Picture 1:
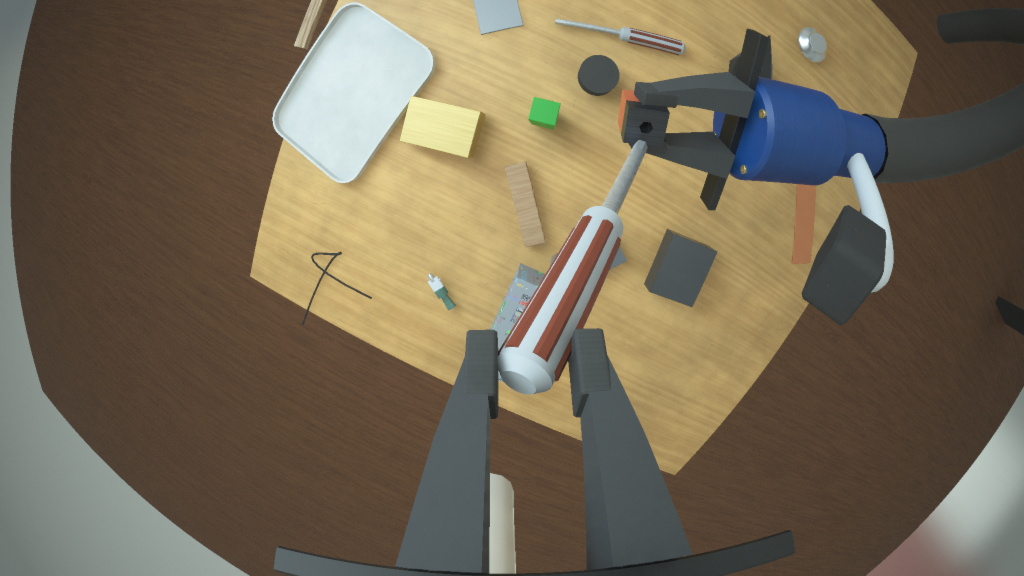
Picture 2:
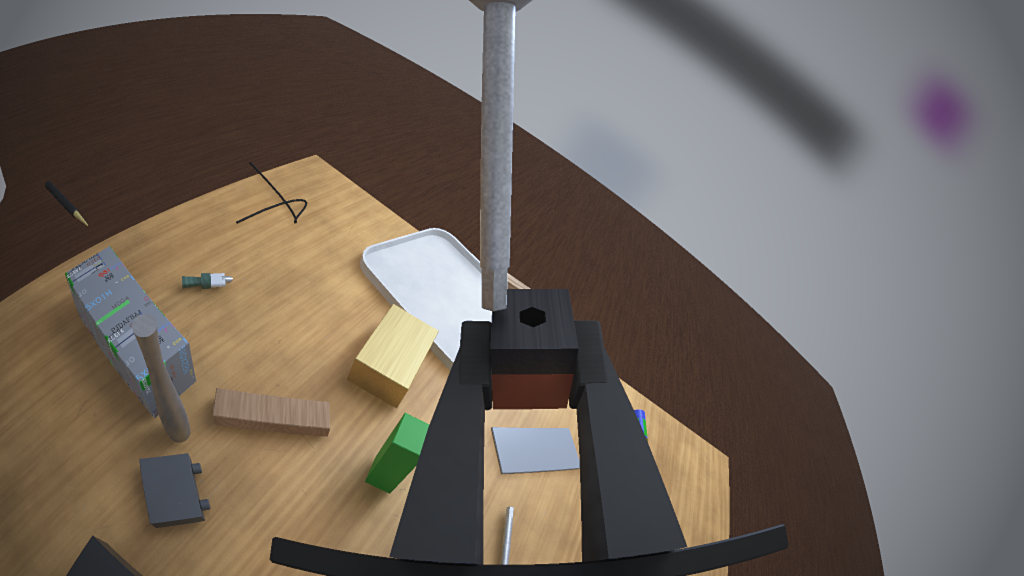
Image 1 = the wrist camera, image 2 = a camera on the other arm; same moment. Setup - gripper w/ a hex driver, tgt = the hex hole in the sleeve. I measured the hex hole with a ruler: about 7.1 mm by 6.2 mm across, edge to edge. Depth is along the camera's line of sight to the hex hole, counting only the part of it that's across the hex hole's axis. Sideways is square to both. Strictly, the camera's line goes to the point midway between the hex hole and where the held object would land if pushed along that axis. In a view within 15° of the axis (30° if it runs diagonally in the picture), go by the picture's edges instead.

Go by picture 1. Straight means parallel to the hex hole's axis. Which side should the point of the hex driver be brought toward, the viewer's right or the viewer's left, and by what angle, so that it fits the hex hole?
The viewer's left, 17.1°

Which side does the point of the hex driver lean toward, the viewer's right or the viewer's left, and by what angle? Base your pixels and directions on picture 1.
The viewer's right, 17.1°

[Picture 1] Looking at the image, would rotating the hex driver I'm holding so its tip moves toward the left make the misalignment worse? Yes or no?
No

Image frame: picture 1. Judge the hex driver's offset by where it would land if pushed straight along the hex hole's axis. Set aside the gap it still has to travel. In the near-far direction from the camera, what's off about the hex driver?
It's too far from the camera.

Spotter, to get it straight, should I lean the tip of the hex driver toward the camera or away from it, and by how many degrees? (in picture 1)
Toward the camera, 10.5°

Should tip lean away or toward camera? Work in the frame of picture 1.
toward

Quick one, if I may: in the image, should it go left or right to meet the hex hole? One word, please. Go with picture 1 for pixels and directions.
right

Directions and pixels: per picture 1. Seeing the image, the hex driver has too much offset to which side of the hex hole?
The left
